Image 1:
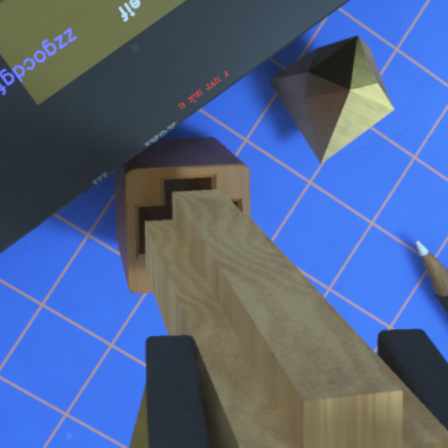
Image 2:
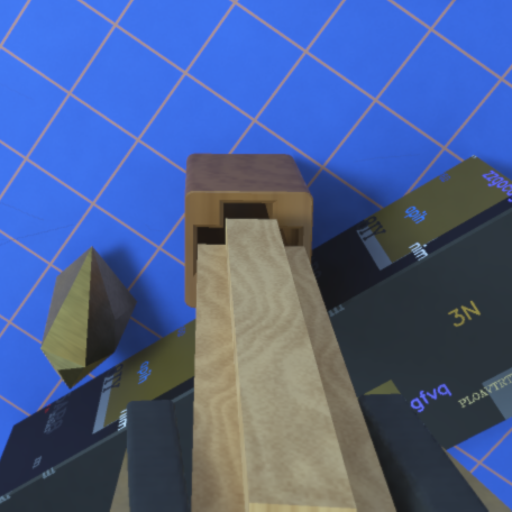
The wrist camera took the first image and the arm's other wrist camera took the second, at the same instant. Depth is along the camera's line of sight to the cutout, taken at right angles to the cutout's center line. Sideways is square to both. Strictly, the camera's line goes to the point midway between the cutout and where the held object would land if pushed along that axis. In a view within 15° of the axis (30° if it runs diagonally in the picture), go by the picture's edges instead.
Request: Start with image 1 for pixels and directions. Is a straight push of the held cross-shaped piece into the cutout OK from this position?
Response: Yes. It's lined up and straight, so slide it straight in.
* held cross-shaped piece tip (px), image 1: (197, 242)
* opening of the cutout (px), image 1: (189, 228)
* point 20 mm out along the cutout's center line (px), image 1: (206, 258)
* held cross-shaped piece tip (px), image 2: (250, 268)
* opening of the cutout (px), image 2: (247, 251)
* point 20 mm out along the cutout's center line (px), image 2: (254, 288)
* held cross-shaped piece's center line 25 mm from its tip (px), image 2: (258, 322)
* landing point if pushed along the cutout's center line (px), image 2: (247, 251)
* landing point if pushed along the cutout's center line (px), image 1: (189, 229)
